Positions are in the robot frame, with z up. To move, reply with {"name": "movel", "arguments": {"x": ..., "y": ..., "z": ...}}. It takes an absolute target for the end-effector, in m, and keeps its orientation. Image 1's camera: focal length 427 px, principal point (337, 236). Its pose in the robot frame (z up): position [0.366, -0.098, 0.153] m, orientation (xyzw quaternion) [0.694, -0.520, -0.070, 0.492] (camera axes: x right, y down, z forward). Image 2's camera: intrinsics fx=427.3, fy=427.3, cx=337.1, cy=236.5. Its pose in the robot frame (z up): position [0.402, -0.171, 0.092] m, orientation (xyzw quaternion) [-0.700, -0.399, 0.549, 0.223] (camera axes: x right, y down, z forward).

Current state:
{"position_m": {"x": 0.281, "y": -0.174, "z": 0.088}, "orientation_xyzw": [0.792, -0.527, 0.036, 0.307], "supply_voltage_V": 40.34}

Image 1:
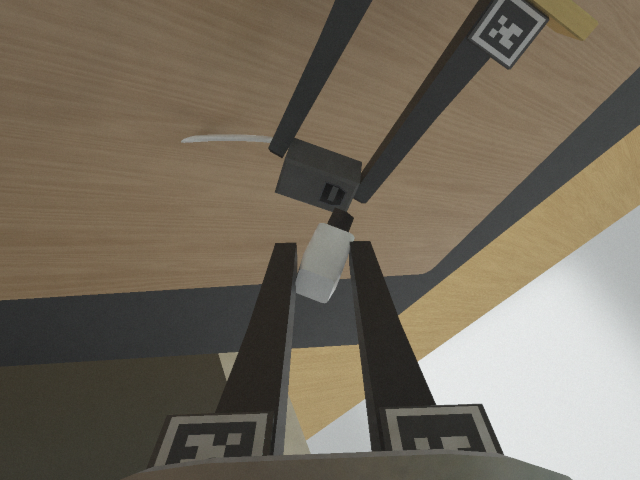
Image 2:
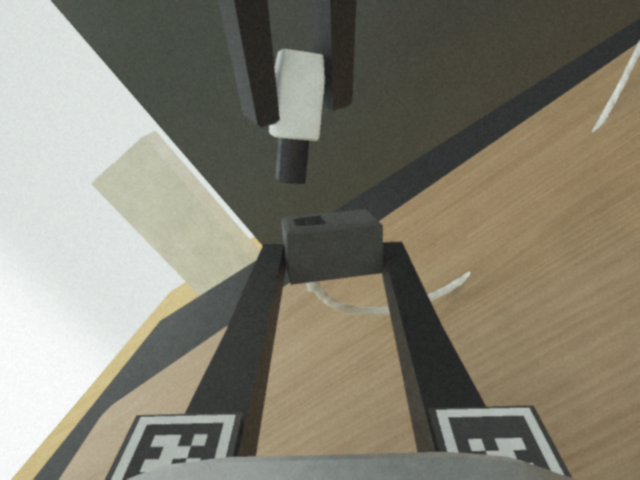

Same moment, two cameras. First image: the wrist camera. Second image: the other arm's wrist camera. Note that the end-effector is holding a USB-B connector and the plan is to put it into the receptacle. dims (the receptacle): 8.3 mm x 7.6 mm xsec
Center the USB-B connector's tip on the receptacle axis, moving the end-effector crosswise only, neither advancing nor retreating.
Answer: {"name": "movel", "arguments": {"x": 0.280, "y": -0.170, "z": 0.085}}
